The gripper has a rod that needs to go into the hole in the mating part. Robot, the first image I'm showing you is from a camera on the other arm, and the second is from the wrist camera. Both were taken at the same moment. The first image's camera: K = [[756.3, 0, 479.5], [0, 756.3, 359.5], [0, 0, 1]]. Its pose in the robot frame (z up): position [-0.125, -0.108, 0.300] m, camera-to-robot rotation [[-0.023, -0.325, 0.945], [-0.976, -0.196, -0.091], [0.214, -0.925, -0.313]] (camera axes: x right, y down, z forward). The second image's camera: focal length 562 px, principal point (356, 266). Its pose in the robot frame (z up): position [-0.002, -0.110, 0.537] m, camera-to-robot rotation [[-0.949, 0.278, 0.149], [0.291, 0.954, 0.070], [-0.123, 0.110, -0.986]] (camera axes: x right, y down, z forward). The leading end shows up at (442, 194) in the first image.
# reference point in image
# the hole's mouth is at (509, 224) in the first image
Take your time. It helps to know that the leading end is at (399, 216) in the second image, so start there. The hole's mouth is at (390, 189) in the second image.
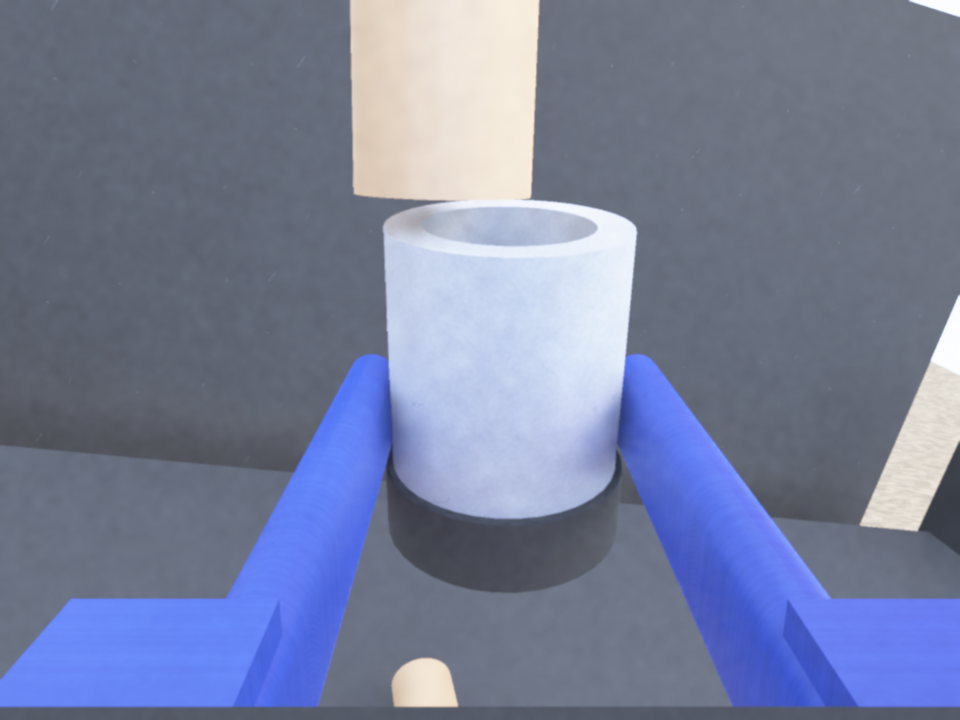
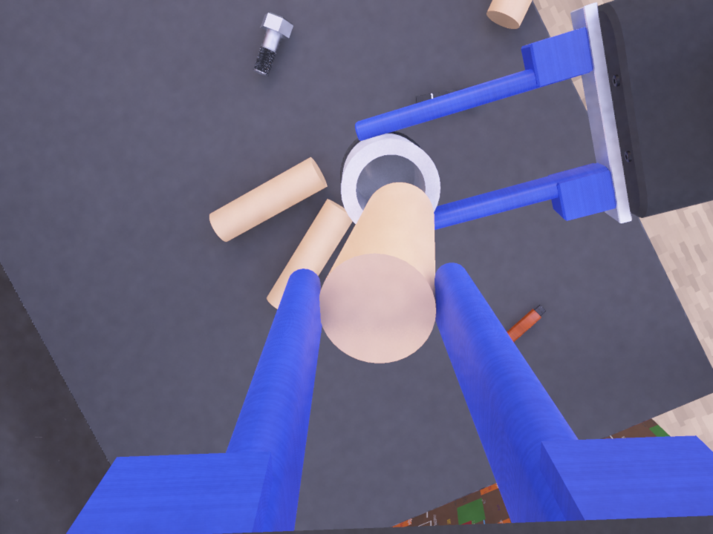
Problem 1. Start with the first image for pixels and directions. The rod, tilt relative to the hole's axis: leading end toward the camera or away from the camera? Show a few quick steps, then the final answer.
If it were straight, the rod would be seen about 79° from end-on
It's seen about 87° from end-on
Its tail end leans 87 - 79 = 8° away from the camera, so its leading end points toward the camera
Answer: Toward

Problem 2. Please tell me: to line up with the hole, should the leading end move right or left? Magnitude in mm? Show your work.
Leading end at (442, 194), hole at (509, 224)
Gap along the axis ≈ 5.2 mm
Pushed straight in, it lands at (442, 223)
Its miss has a component of 66.5 px left
Scale that way ≈ 5.59 px/mm
Offset = 66.5 / 5.59 = 11.9 mm
Answer: Right, 11.9 mm

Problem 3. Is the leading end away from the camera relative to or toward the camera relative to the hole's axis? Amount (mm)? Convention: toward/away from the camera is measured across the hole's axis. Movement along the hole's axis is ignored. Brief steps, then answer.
Leading end at (442, 194), hole at (509, 224)
Gap along the axis ≈ 5.2 mm
Pushed straight in, it lands at (442, 223)
Its miss has a component of 0.3 px toward the camera
Scale that way ≈ 1.26 px/mm
Offset = 0.3 / 1.26 = 0.2 mm
Answer: Toward, 0.2 mm
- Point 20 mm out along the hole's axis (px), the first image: (512, 106)
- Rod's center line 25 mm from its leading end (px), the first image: (444, 41)
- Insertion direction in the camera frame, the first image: [-0.01, 0.92, 0.39]
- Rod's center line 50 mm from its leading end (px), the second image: (391, 246)
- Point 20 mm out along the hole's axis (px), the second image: (393, 197)
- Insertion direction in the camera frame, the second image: [-0.01, -0.28, 0.96]
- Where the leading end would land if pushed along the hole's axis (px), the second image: (398, 214)

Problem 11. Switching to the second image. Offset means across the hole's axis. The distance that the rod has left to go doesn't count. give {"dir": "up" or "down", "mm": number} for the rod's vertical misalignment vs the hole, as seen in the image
{"dir": "down", "mm": 11.3}

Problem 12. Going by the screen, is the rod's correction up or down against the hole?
The correction is up on the screen.
